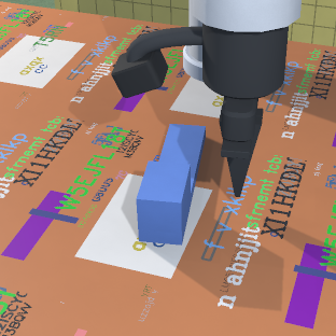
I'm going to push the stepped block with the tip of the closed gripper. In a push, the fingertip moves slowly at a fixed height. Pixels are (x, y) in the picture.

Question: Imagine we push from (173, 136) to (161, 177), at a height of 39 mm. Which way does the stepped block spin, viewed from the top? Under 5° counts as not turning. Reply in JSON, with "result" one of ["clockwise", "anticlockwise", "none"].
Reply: {"result": "none"}

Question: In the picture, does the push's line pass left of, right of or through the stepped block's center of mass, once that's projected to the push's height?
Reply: Through it

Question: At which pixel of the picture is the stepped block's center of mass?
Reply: (170, 186)
